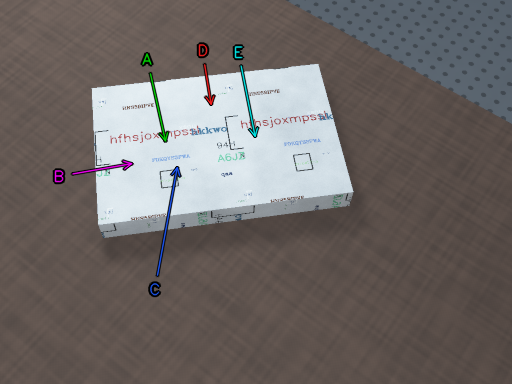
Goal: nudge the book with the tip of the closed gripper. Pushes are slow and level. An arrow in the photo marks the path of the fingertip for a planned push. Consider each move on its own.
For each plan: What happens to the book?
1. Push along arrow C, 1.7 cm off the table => It slides, and turns clockwise by about 15° (seen from above).
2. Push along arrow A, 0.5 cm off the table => It slides, and turns counterclockwise by about 25° (seen from above).
